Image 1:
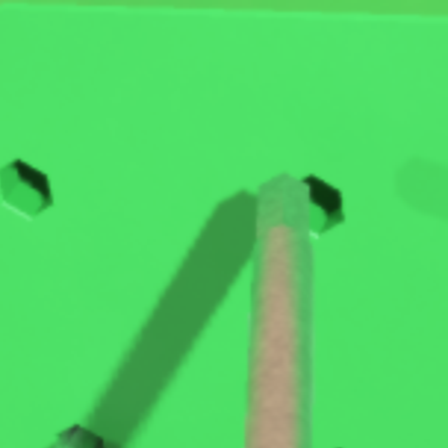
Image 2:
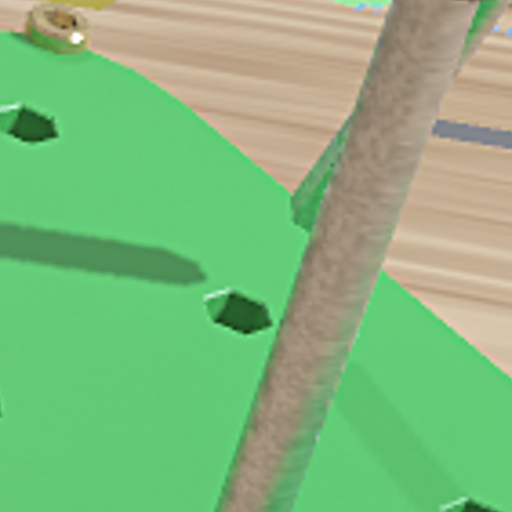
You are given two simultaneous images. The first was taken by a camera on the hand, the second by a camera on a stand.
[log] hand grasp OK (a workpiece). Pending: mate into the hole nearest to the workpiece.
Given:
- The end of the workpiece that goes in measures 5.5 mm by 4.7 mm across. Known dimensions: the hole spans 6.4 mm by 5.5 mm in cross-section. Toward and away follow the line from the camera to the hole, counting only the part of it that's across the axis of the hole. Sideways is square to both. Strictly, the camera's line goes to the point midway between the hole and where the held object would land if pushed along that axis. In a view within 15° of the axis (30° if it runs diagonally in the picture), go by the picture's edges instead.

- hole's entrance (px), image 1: (314, 206)
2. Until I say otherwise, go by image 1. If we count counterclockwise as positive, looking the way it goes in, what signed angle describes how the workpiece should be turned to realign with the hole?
5°
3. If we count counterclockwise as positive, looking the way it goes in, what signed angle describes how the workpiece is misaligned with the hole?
-5°
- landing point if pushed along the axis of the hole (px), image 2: (285, 298)
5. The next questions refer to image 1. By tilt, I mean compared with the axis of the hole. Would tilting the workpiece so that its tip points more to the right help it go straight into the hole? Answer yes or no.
yes
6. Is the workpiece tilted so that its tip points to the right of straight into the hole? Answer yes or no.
no
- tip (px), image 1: (284, 197)
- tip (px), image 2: (313, 218)
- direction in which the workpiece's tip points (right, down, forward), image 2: [-0.43, 0.60, 0.67]
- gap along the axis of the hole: 9.0 mm
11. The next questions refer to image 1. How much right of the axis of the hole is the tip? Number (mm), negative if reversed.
-2.8
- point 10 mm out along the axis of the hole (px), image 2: (268, 221)
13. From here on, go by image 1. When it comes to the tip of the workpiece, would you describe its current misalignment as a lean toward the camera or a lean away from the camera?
Away
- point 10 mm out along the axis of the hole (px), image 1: (284, 259)
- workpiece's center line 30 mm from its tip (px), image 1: (280, 381)
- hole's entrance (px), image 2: (238, 311)
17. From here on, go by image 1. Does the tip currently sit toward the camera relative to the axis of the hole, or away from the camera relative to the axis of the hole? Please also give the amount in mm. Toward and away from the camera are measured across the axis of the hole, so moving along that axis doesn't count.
toward, 5.0 mm
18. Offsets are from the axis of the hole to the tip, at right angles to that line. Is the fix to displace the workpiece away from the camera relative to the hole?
Yes
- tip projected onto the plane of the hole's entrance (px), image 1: (311, 150)
